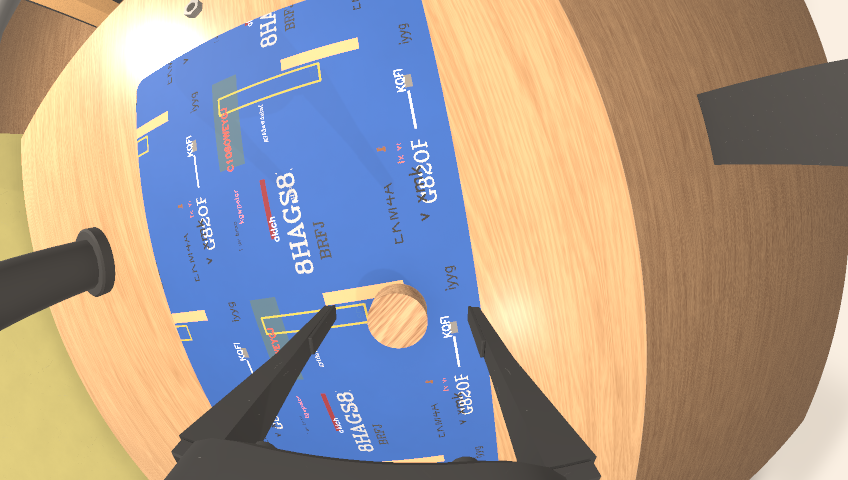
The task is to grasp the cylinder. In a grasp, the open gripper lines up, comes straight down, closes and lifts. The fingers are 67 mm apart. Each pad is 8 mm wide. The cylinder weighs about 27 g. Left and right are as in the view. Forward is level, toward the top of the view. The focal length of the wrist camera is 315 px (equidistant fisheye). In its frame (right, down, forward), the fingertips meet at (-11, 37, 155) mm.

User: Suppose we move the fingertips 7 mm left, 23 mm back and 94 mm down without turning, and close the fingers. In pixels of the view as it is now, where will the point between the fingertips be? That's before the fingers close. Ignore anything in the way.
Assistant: (400, 294)

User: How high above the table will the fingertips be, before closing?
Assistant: 11 mm

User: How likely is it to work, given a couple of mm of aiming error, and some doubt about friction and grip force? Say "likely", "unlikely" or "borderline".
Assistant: borderline
